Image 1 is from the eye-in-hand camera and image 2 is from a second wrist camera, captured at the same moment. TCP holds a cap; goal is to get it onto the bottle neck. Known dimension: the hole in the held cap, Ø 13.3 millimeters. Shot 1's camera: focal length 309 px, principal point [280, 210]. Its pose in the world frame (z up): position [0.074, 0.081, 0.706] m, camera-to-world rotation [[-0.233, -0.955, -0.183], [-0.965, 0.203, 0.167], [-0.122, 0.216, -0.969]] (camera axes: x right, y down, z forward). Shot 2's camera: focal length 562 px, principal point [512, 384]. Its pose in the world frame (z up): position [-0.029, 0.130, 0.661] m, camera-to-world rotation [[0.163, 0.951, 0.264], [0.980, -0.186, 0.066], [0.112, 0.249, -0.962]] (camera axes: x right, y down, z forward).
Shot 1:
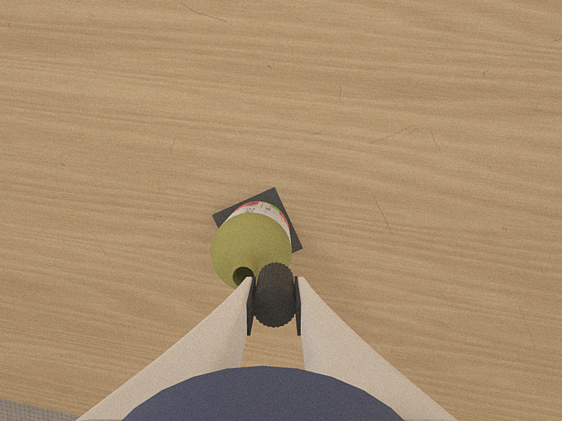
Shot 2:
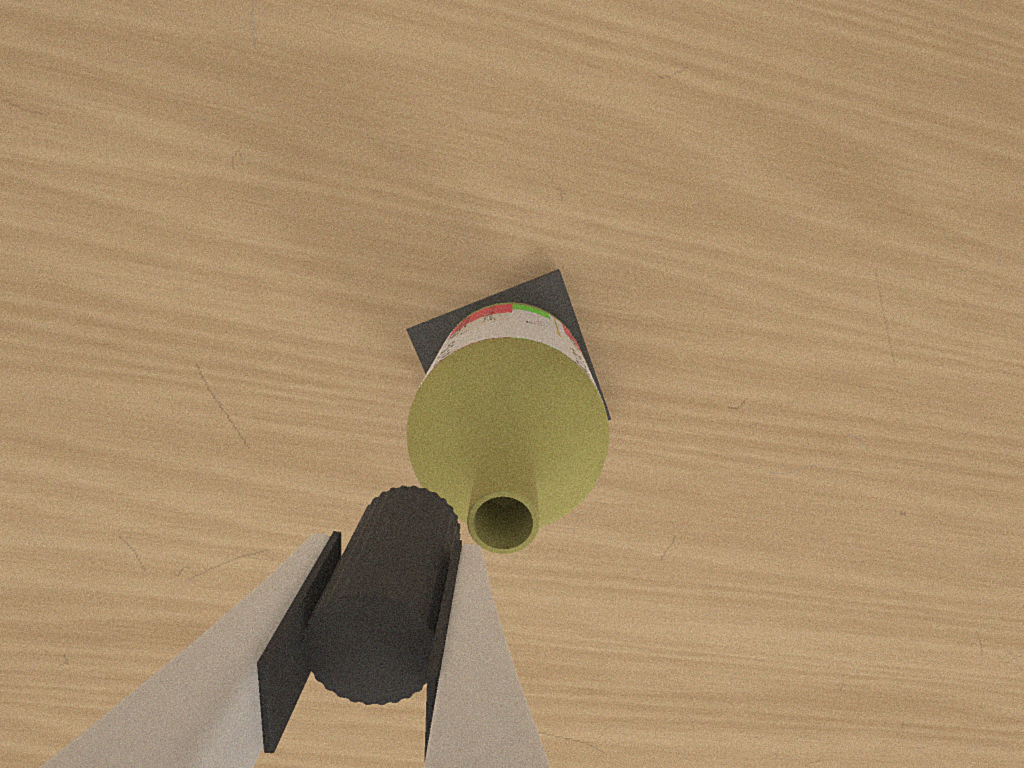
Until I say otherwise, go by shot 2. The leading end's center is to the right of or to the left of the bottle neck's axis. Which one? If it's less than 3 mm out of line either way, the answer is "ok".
left

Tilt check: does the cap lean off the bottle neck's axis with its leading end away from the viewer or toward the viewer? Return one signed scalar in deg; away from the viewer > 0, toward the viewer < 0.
0
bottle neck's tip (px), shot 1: [243, 277]
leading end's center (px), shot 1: [275, 279]
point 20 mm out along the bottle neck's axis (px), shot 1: [237, 295]
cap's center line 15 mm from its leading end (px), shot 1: [275, 293]
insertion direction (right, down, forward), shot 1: [0.00, -0.16, 0.99]
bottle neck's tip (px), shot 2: [503, 523]
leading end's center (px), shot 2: [411, 530]
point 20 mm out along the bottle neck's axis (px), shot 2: [499, 598]
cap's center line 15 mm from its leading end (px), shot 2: [392, 586]
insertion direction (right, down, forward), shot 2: [0.01, -0.30, 0.96]
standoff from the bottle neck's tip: 3.7 mm
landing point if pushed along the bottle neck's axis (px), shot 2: [415, 518]
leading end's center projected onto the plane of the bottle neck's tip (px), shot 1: [275, 276]
